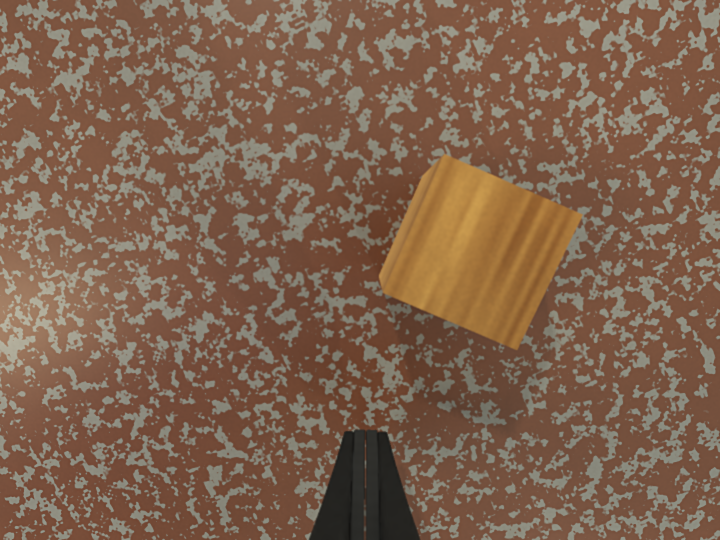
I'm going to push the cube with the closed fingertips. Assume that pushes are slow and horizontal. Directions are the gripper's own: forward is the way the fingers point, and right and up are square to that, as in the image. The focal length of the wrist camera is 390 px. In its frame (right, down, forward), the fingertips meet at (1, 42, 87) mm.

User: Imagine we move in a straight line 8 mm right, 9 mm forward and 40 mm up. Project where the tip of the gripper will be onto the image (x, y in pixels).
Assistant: (406, 275)

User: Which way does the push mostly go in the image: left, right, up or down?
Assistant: up

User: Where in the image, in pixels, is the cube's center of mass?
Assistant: (463, 250)

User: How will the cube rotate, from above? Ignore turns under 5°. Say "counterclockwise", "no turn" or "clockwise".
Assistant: clockwise

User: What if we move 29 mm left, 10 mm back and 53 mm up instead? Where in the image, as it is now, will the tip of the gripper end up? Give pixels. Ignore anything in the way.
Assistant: (181, 233)
